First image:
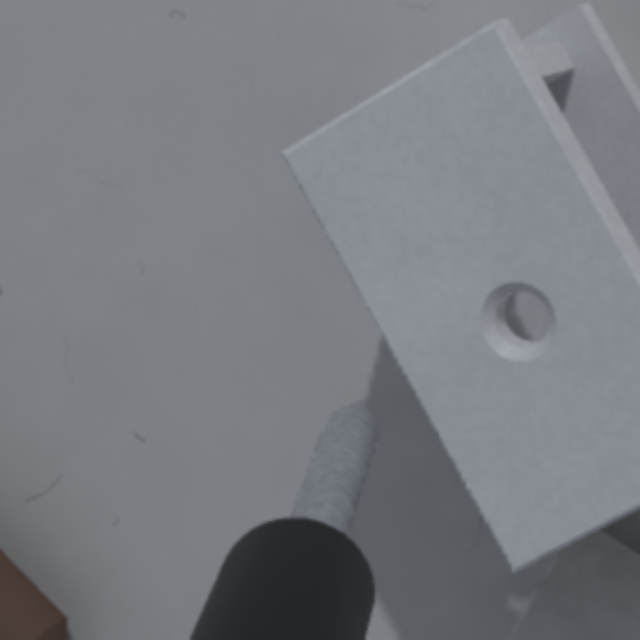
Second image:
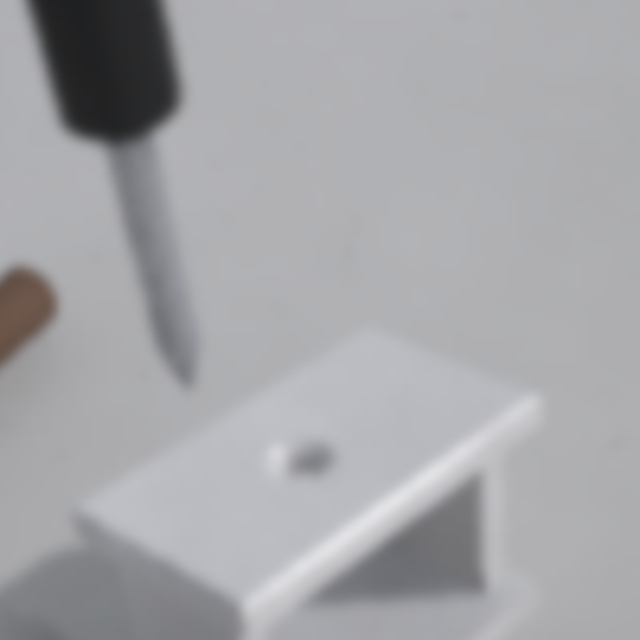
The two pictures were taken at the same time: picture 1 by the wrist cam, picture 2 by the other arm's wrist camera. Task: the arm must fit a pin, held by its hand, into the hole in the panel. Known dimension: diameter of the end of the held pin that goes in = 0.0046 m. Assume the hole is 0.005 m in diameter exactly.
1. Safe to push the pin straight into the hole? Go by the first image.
No. Swing the pin's back end 16° left and 5° up in the image, pivoting on its tip. Shift the pin 13.9 mm right and 7.8 mm up in the image. Then push it straight in.
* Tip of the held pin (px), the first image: [361, 404]
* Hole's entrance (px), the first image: [518, 321]
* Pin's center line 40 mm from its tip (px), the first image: [290, 608]
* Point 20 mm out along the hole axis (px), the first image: [434, 375]
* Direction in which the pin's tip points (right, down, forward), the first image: [0.00, -0.18, 0.98]
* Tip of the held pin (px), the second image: [189, 389]
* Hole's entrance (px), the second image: [299, 459]
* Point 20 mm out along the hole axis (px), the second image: [280, 275]
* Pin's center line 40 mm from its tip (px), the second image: [114, 77]
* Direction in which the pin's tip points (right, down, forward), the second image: [0.16, 0.59, 0.79]
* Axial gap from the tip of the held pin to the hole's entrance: 1.8 mm
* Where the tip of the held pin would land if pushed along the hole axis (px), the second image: [191, 404]
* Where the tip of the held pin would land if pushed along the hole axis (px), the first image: [369, 399]
